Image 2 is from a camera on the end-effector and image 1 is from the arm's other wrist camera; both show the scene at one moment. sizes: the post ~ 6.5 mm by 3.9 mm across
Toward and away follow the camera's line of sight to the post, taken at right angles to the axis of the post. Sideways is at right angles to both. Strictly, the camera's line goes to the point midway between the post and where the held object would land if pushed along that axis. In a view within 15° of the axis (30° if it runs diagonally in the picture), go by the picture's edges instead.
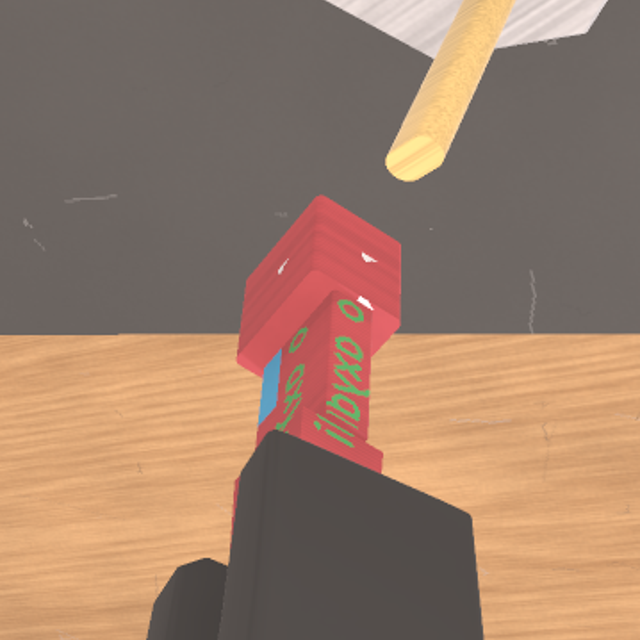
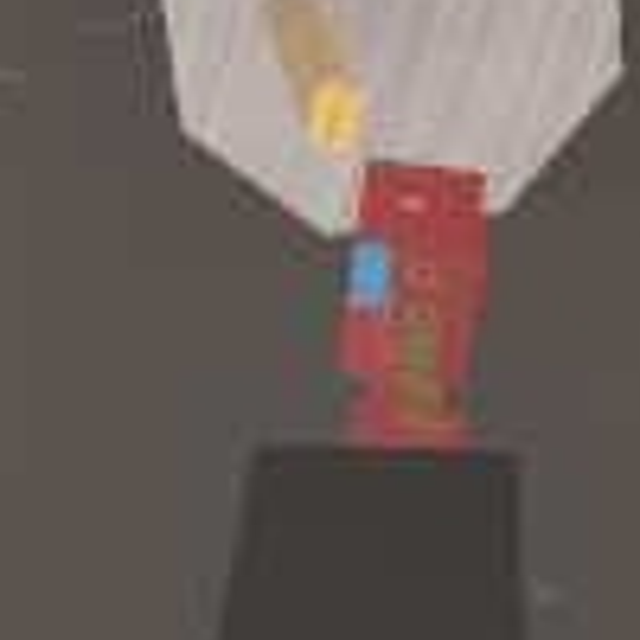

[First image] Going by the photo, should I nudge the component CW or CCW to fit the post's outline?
Nudge it 10.5° CW.

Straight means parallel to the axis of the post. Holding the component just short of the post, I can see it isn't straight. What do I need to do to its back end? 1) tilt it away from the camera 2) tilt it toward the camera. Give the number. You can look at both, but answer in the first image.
1

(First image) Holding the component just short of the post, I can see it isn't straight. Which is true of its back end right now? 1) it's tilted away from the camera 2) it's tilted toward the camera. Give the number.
2

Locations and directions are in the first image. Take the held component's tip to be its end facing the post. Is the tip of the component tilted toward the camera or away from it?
away

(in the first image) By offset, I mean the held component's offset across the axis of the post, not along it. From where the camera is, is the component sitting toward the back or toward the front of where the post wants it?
front

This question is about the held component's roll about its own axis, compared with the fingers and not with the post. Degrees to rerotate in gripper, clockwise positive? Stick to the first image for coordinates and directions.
-7.3°

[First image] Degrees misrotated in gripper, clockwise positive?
+7.3°

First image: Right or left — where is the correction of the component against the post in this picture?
Right

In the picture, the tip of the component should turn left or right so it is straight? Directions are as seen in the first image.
right

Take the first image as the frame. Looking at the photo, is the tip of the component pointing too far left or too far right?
It's pointing too far left.
